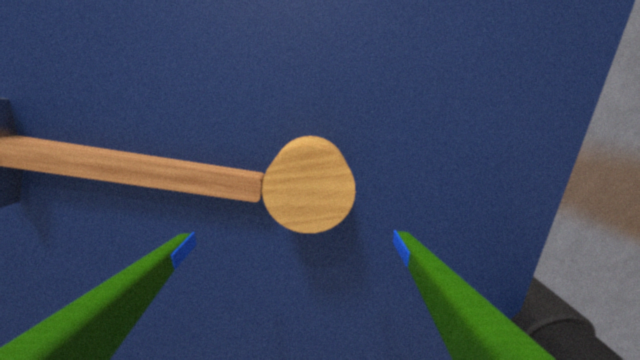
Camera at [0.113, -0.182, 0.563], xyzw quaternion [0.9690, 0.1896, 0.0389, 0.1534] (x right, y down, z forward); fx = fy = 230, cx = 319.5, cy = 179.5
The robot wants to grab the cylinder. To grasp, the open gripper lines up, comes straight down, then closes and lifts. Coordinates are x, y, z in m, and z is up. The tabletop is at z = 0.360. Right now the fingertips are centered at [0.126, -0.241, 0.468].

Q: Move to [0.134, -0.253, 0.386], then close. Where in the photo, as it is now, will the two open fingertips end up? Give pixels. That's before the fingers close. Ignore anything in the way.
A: [251, 198] and [364, 197]

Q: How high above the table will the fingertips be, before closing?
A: 0.026 m

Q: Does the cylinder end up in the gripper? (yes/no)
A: yes

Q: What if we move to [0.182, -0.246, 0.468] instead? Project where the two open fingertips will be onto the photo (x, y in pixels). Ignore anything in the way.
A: [304, 282] and [485, 280]

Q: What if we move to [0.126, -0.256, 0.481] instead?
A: [172, 283] and [387, 280]
